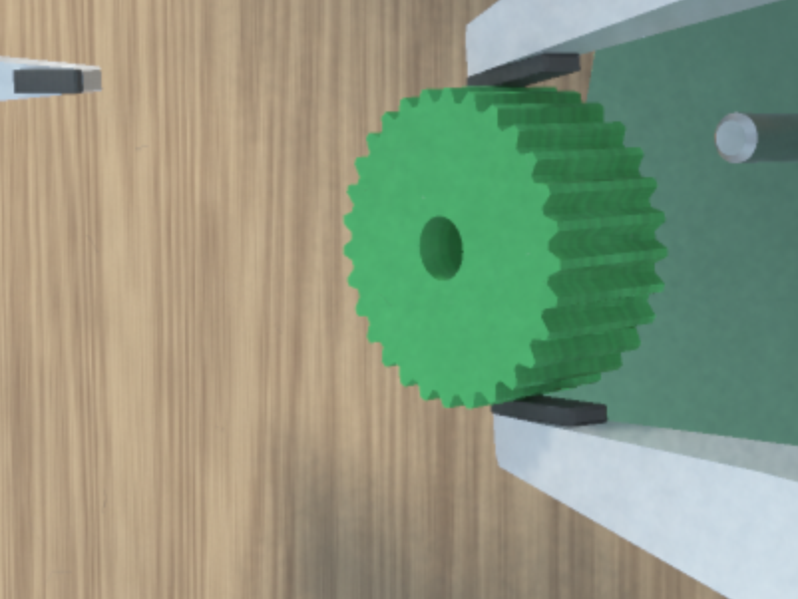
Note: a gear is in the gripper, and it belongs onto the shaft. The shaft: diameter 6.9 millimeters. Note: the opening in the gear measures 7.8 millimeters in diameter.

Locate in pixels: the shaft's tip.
(730, 138)

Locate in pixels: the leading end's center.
(545, 237)

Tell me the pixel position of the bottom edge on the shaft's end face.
(731, 155)

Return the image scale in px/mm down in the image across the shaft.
7.4

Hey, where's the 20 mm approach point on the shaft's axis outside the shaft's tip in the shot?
(632, 138)

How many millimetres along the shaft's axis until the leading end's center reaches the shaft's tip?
30.0 mm

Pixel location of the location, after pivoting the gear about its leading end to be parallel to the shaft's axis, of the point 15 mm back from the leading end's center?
(457, 243)

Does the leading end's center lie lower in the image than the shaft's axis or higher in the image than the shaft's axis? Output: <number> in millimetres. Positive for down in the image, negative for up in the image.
12.2

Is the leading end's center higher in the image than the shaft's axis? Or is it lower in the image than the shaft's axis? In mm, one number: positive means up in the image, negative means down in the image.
-12.2

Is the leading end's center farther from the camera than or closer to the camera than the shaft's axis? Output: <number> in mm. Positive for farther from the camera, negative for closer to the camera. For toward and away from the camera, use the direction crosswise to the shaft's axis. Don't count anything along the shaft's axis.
6.0

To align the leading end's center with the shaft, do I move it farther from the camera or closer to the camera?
Closer

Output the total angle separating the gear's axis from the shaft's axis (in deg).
1°
